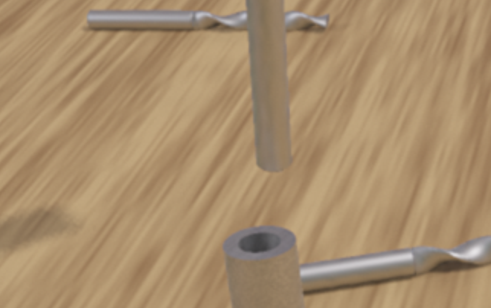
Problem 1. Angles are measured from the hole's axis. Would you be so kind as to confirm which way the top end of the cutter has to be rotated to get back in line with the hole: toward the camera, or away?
Away
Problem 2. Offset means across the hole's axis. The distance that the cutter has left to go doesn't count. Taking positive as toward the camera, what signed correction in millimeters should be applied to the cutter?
+12.5 mm
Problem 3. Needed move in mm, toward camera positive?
12.5 mm
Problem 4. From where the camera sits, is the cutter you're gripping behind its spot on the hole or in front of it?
Behind
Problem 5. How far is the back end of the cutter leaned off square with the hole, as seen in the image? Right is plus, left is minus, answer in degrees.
3.3°
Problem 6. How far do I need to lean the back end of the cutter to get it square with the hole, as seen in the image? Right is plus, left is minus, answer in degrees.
-3.3°
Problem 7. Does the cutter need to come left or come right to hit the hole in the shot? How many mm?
Left, 4.2 mm
